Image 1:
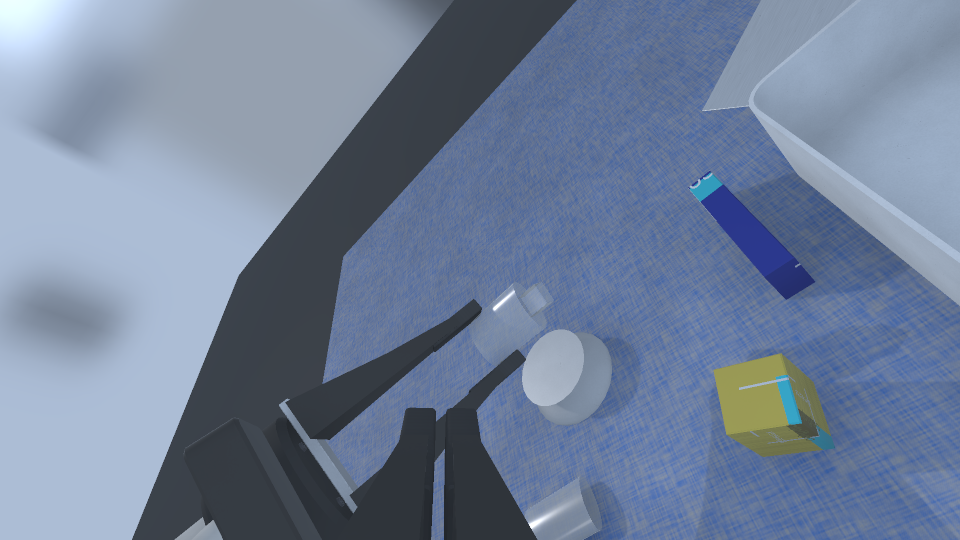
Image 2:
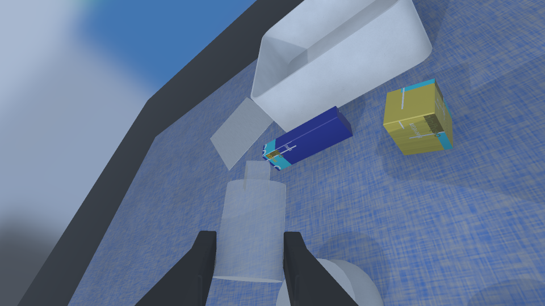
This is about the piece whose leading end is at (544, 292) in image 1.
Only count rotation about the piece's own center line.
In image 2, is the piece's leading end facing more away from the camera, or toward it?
Away
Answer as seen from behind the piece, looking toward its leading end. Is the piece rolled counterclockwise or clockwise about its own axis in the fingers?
Counterclockwise
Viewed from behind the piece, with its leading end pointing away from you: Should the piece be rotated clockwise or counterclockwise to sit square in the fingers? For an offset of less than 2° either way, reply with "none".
Clockwise
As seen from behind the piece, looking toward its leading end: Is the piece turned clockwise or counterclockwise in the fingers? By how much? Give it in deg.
8° counterclockwise
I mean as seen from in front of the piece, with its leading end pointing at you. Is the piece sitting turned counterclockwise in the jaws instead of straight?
No
